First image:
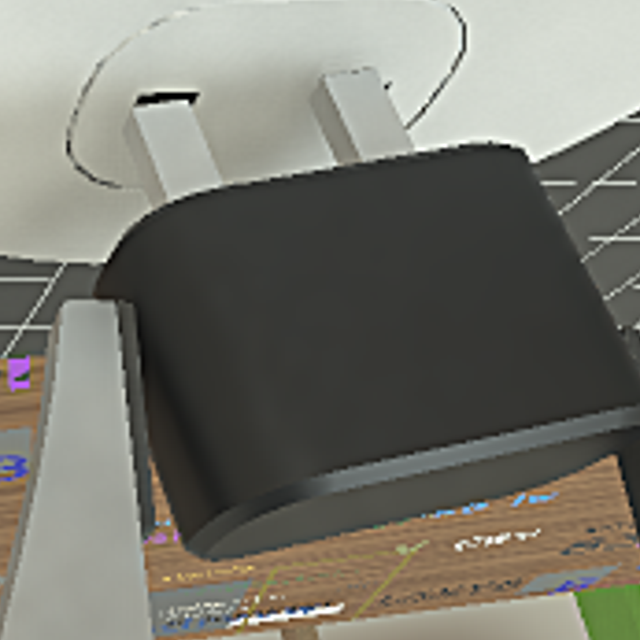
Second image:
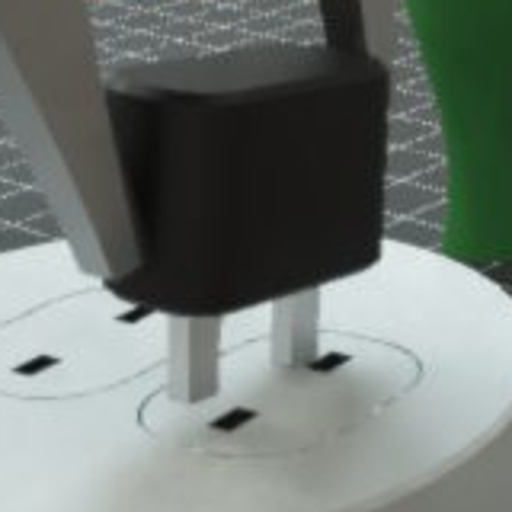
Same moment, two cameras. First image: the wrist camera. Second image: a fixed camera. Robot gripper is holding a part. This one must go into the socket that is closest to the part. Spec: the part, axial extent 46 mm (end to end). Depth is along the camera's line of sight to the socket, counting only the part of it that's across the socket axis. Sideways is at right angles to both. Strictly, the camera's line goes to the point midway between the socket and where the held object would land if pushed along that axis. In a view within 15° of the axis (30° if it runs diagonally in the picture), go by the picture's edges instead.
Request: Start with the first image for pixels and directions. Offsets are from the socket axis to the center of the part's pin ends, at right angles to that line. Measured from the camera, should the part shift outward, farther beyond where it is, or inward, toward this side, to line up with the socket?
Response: Outward

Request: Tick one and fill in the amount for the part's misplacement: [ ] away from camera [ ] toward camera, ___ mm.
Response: Toward camera, 5 mm

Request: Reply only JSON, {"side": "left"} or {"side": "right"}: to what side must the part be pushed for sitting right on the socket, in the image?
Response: {"side": "right"}

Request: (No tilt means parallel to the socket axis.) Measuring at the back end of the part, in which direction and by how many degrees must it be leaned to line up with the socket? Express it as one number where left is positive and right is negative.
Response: +6°

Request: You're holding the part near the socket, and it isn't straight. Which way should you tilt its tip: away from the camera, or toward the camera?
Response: away

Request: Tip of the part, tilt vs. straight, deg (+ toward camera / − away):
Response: 6°
